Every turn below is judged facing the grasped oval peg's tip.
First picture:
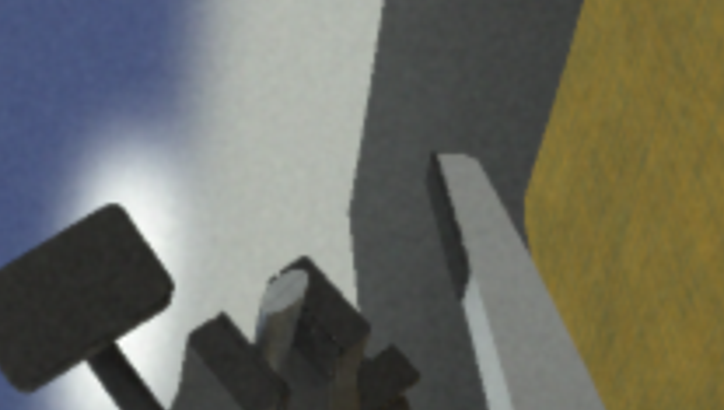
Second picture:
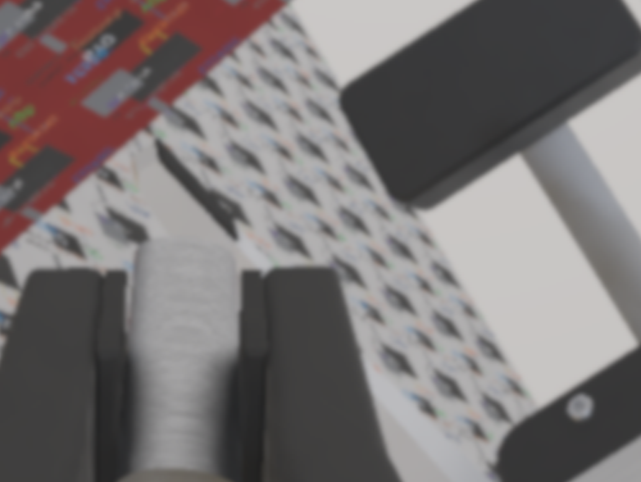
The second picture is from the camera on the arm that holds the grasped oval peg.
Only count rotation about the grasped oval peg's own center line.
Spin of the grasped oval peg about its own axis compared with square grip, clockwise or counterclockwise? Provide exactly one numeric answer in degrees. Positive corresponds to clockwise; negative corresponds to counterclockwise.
-7
